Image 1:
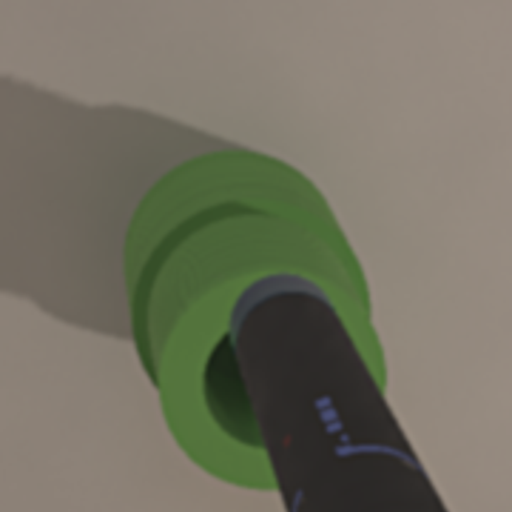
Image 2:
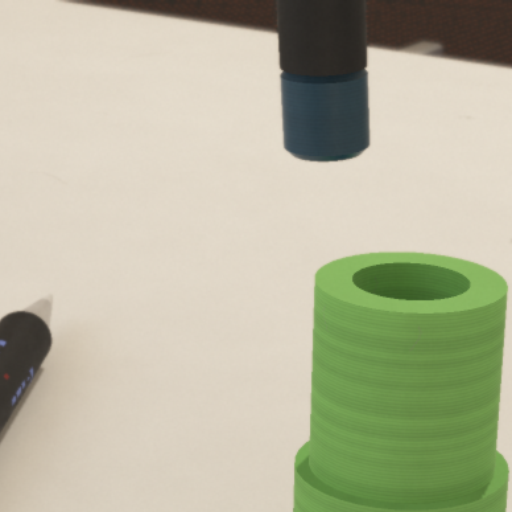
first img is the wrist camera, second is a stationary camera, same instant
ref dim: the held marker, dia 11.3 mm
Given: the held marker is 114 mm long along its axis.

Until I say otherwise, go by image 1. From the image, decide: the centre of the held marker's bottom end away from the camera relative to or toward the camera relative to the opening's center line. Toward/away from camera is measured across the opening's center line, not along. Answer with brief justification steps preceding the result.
Image 1: leading end at (282, 324), opening at (273, 382)
Image 2: leading end at (327, 152), opening at (411, 281)
Let g be the gap along the axis, d the offset away from image 1's camera, and s the offset to the right in image 1
s ≈ 3.0 mm
In image 1 it looks -5.4 mm out along the axis: 0.32 g + 0.95 d - 0.02 s = -5.4
In image 2 it looks 16.2 mm out along the axis: 0.95 g + 0.12 d + 0.29 s = 16.2
Solving: g = 17.6 mm, d = -11.5 mm
=> toward

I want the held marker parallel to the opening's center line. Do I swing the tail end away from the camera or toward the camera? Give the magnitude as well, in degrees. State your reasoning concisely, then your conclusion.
If it were straight, the held marker would be seen about 17° from end-on
It's seen about 13° from end-on
Its tail end leans 17 - 13 = 4° toward the camera, so its leading end points away from the camera
=> 4° away
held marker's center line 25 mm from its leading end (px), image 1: (306, 380)
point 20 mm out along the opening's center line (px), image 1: (291, 439)
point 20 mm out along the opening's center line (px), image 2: (418, 136)
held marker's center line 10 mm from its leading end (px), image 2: (324, 76)
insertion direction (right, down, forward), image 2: [-0.06, 0.93, 0.37]
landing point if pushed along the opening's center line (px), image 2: (323, 280)
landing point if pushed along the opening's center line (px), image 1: (266, 281)

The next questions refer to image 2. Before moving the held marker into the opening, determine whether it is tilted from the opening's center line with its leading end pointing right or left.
right

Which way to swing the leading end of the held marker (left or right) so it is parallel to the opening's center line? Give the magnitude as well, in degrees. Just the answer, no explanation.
4° left
